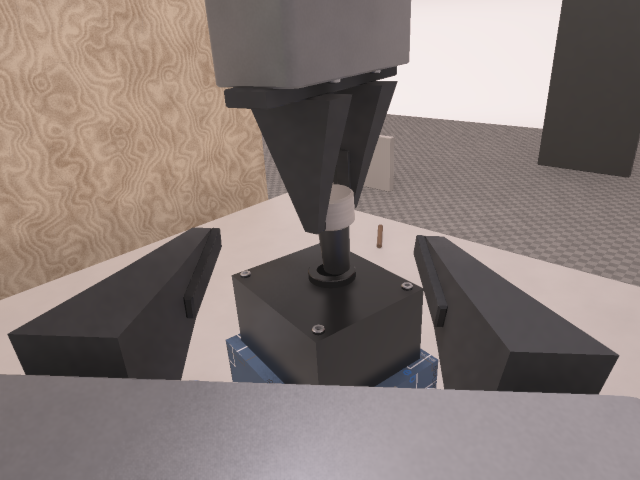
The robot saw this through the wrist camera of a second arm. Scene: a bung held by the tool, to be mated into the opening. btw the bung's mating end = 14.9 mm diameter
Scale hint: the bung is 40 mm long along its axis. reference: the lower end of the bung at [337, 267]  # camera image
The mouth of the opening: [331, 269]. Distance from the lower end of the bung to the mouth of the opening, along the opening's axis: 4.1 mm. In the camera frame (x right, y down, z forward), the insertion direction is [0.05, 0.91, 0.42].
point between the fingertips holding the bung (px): [332, 220]
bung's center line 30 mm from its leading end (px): [332, 212]
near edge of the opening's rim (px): [332, 276]
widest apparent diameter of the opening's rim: 30 px
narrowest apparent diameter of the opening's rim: 14 px
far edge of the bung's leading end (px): [336, 260]
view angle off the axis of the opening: 62°
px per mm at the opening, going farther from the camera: 0.9
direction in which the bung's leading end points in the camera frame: [0.09, 0.87, 0.48]
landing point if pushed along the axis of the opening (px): [337, 274]
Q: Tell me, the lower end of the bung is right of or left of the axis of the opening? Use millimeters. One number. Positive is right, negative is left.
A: 3
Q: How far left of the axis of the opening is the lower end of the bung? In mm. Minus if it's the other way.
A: -3
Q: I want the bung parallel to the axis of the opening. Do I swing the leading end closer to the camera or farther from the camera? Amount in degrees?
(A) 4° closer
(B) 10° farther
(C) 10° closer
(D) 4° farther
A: A
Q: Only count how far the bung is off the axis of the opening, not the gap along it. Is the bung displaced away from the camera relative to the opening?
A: No
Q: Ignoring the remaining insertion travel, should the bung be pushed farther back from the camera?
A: Yes.
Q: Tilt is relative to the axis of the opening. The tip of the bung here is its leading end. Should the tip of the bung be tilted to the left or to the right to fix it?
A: The tip should be tilted to the left.
